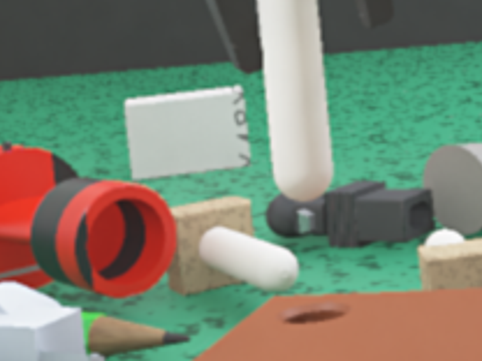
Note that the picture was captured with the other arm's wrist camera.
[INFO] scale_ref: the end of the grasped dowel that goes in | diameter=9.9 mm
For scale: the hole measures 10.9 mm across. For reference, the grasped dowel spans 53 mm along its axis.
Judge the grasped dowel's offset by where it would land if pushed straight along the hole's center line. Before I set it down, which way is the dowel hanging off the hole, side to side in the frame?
Right

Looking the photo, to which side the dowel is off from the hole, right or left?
Right

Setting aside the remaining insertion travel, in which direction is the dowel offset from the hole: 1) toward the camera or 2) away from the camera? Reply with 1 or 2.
1

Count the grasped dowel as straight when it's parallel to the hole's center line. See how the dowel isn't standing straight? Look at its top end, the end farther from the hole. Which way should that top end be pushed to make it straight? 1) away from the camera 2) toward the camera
2

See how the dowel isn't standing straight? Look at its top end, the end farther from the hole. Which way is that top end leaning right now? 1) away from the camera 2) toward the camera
1
